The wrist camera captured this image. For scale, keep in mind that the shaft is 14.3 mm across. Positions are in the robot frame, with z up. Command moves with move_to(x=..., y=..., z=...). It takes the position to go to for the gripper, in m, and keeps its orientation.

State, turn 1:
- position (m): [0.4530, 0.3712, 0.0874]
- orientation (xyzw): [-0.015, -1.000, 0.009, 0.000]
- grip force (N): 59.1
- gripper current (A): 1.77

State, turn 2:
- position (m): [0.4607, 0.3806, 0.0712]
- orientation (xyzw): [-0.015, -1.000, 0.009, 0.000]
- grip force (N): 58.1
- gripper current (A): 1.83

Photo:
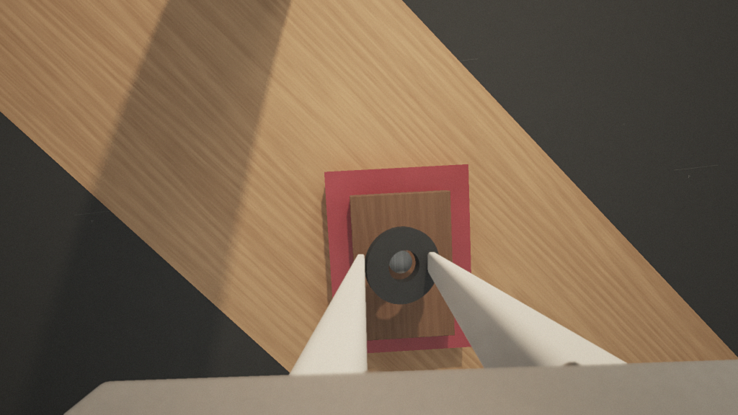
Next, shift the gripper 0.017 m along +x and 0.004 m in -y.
move_to(x=0.4777, y=0.3766, z=0.0712)

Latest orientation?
[-0.015, -1.000, 0.009, 0.000]

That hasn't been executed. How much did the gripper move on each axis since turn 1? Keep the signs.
[0.0077, 0.0094, -0.0162]
